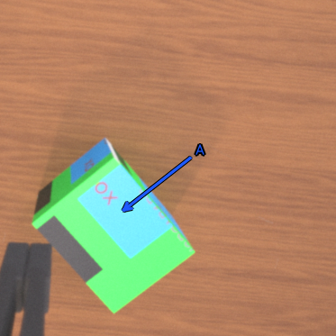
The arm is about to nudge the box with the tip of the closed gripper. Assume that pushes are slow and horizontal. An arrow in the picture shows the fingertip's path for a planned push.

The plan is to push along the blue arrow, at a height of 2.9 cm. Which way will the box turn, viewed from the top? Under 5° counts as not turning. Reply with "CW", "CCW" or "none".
none
